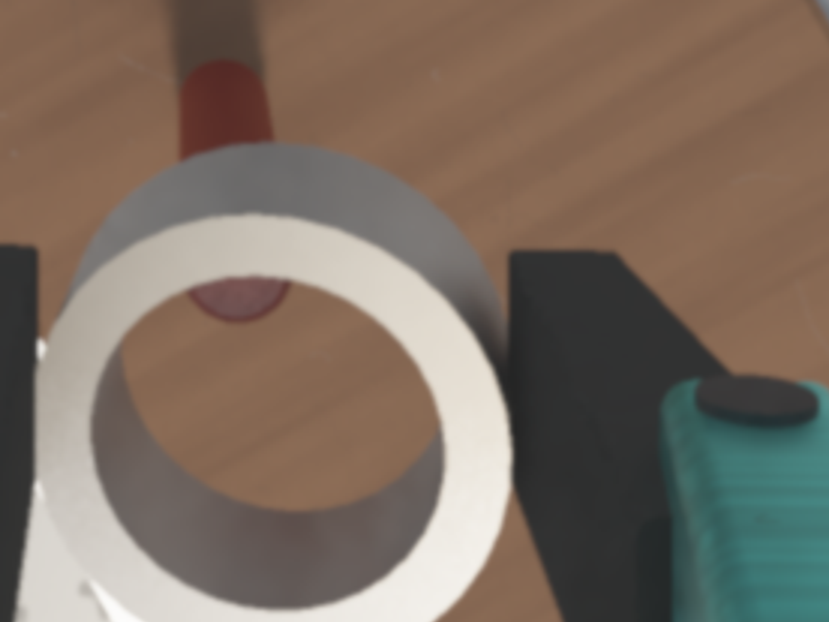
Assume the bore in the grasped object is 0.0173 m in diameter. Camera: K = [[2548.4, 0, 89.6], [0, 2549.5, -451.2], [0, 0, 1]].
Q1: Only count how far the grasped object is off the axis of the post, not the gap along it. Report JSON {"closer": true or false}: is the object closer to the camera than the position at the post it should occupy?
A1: {"closer": false}
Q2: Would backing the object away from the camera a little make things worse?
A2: Yes
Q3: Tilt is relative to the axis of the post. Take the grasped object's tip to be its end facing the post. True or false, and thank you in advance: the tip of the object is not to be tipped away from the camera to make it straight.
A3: False
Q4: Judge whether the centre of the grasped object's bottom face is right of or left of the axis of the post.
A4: right
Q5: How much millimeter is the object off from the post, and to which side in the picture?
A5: 2.1 mm to the right
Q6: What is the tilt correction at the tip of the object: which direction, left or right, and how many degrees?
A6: Left, 9°
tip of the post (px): [237, 269]
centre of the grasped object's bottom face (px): [285, 355]
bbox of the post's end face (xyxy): [190, 223, 284, 316]
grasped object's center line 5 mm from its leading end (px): [275, 400]
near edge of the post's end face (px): [232, 223]
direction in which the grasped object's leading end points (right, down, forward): [0.17, -0.15, 0.97]
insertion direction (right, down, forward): [0.03, -0.02, 1.00]
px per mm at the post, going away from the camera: 18.2
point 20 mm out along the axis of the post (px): [248, 400]
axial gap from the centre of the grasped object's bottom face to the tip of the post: 7.1 mm
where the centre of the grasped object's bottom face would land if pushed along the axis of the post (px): [279, 311]
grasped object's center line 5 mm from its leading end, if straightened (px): [289, 388]
